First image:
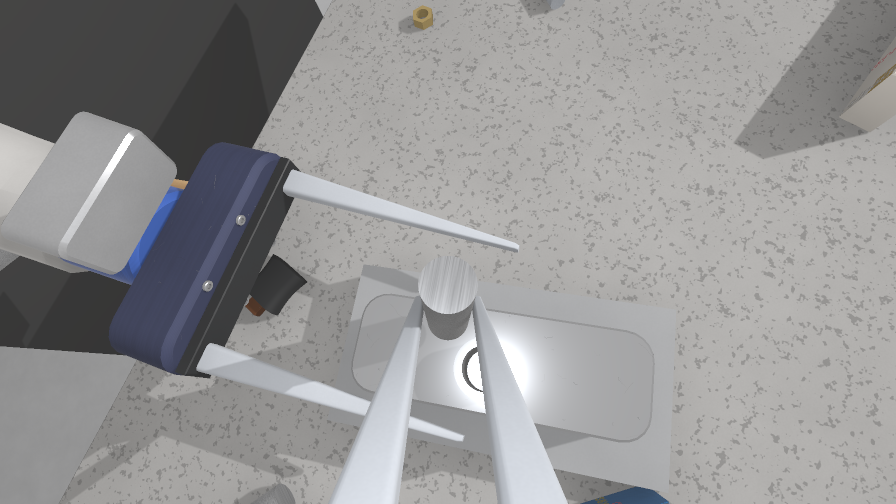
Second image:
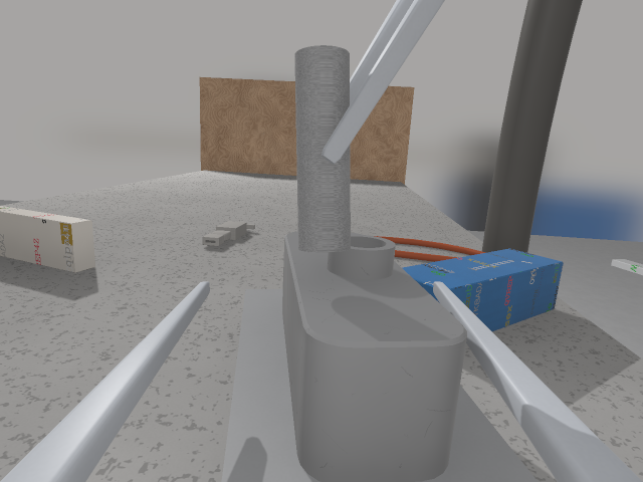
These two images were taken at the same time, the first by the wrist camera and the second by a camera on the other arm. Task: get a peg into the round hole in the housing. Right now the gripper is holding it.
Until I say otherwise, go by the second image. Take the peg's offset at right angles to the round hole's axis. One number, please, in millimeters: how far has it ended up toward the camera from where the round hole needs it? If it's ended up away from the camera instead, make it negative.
+19.7 mm

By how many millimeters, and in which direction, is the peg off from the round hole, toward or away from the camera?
19.7 mm toward the camera

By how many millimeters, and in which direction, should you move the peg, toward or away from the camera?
19.7 mm away from the camera

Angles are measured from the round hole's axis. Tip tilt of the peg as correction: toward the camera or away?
As correction, the tip should be tilted 7° away from the camera.

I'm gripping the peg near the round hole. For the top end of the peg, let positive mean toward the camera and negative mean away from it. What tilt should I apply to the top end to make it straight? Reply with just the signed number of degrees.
7

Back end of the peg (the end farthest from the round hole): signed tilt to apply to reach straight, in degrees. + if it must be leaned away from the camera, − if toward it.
-7°

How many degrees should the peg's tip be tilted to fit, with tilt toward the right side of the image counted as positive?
-4°

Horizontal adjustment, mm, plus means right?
12.2 mm

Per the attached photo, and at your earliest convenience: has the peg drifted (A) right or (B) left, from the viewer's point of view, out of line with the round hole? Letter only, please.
B

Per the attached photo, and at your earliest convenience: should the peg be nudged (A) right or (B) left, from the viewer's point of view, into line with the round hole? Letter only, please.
A
